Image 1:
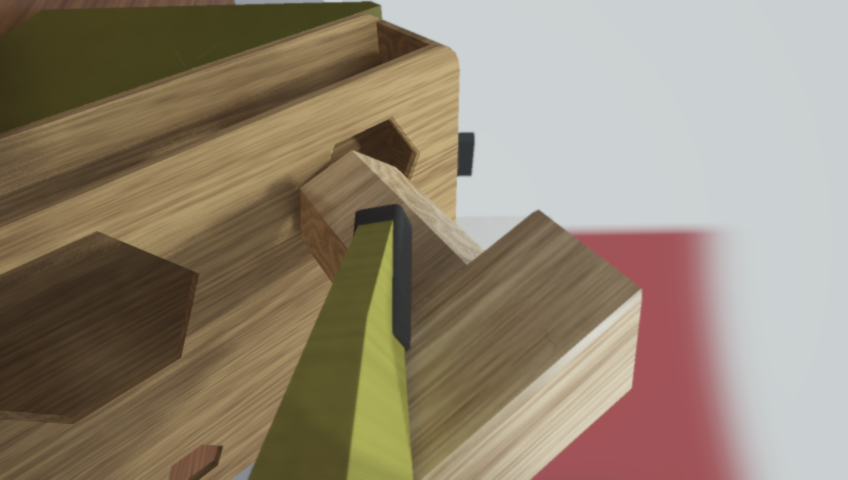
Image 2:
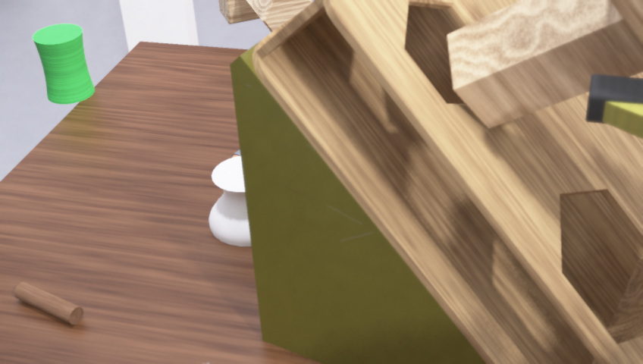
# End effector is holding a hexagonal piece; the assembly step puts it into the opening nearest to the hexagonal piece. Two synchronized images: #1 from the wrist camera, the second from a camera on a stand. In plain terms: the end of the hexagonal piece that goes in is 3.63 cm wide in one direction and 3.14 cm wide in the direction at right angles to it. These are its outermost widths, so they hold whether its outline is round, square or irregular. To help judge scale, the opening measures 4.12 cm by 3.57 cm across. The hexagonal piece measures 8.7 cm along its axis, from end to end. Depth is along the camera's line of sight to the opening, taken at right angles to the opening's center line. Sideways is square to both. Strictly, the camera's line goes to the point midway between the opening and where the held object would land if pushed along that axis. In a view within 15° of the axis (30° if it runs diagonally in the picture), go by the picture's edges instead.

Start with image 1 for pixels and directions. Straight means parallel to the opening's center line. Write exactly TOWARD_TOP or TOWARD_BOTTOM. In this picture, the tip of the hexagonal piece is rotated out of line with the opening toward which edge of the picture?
TOWARD_TOP
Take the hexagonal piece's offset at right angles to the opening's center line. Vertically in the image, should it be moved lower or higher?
Higher
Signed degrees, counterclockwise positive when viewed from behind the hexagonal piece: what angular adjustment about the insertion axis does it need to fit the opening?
-19
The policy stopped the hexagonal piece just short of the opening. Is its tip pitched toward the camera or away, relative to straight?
Its tip is pitched away from the camera.
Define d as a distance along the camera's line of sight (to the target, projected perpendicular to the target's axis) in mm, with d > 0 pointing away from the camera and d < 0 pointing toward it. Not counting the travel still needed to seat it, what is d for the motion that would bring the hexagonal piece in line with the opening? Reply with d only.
6.1
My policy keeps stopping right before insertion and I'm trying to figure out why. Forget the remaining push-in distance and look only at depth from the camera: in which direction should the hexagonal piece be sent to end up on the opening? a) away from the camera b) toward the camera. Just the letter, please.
a
